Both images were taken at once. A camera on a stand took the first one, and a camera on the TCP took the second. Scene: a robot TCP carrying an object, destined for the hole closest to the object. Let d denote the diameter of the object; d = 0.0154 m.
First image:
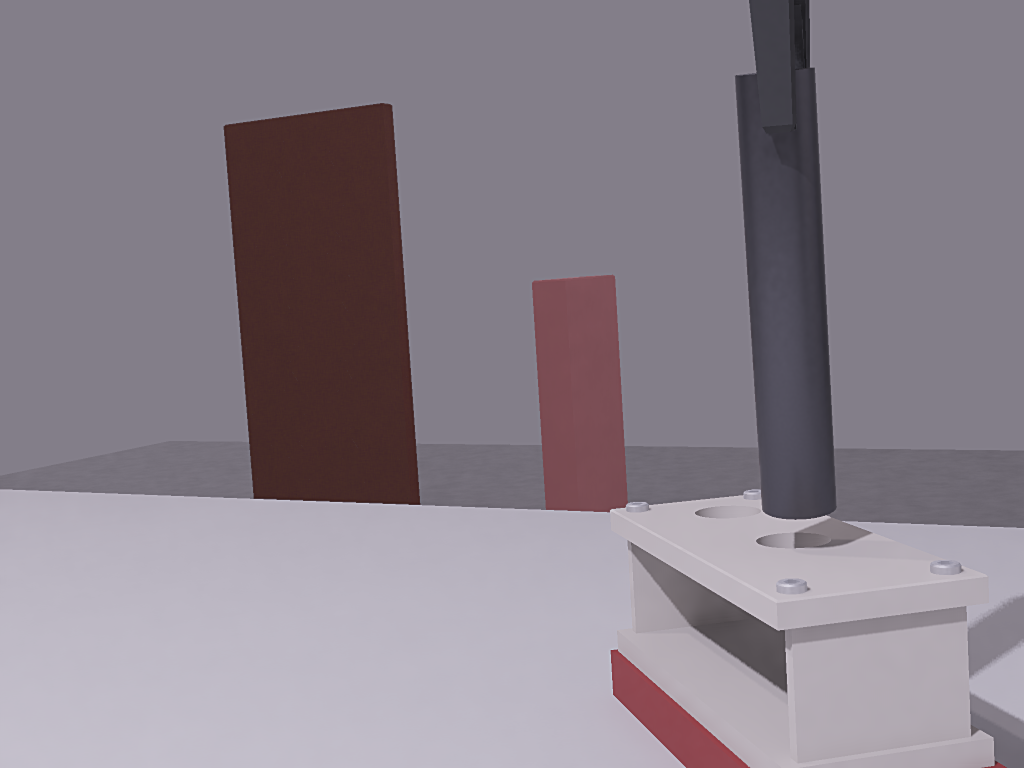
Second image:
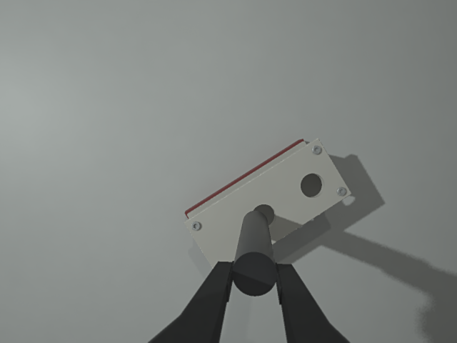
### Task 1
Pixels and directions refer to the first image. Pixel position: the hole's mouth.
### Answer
(793, 540)

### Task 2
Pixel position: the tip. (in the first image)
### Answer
(799, 507)

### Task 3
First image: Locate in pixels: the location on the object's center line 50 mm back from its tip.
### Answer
(785, 271)

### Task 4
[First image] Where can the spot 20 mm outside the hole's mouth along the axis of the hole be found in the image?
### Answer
(789, 448)

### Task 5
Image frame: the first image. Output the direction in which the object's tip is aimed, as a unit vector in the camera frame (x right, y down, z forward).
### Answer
[0.10, 0.97, 0.23]

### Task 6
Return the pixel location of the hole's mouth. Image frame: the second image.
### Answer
(263, 216)

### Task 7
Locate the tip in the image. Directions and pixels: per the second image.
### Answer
(255, 223)

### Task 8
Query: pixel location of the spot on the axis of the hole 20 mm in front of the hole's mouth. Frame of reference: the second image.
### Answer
(269, 222)

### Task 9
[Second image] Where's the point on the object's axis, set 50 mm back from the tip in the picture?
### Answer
(254, 244)

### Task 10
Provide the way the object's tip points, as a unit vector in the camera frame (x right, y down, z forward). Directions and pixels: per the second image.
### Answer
[0.08, -0.04, 1.00]

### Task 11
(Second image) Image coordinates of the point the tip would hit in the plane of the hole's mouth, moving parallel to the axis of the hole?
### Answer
(253, 220)

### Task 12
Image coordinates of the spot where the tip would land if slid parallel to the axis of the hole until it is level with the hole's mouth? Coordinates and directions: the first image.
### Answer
(800, 547)

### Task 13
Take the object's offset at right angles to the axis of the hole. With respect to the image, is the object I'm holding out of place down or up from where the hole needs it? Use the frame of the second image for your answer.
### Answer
down

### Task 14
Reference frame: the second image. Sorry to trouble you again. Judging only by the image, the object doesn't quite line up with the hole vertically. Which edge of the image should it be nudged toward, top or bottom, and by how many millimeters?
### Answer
Top, 2 mm

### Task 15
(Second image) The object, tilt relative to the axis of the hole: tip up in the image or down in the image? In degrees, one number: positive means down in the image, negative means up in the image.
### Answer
0

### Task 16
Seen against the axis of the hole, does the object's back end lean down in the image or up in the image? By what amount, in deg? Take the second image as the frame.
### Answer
0°

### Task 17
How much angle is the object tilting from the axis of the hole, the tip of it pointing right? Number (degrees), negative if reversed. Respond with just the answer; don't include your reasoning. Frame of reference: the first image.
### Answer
1
